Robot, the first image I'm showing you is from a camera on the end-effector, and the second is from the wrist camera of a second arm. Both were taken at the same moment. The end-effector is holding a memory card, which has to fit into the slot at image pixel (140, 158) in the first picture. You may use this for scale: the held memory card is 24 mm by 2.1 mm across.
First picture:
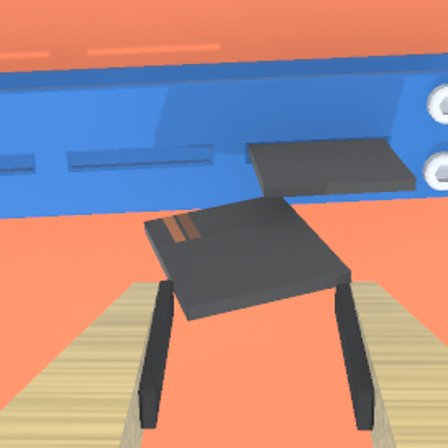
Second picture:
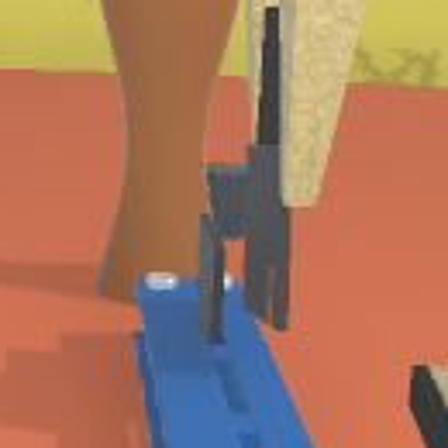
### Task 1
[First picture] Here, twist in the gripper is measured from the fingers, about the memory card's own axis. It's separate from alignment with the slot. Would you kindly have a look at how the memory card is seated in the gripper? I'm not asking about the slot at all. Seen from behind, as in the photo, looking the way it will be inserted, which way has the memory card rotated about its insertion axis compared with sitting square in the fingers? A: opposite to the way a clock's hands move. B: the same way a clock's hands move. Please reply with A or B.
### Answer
A
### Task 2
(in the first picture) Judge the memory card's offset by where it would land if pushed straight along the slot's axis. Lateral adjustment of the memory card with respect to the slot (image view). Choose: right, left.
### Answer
Left
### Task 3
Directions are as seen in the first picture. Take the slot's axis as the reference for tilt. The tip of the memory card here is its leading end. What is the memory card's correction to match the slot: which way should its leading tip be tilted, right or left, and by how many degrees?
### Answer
Right, 11 degrees
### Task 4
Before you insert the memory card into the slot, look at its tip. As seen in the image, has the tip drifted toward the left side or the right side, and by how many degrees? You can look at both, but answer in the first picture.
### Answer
The left side, 11 degrees
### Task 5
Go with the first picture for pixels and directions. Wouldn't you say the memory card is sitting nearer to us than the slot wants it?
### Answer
No
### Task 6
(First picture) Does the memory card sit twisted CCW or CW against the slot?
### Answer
It sits twisted 5° CCW.
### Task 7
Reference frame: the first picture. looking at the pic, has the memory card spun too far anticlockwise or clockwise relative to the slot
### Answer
anticlockwise
